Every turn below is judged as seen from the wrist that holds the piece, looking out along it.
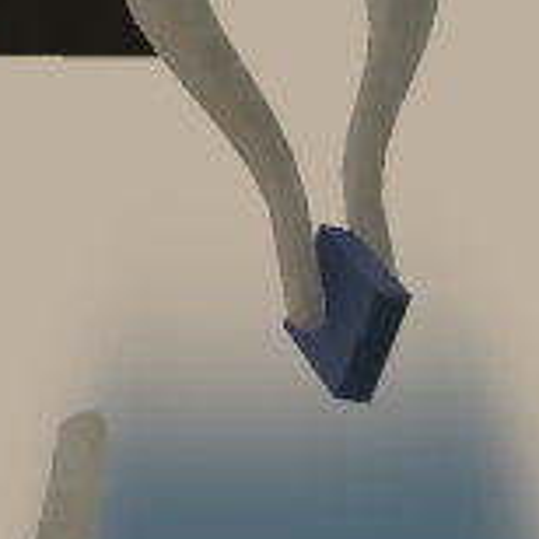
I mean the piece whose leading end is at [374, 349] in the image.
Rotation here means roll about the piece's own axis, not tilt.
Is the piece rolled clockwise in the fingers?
No
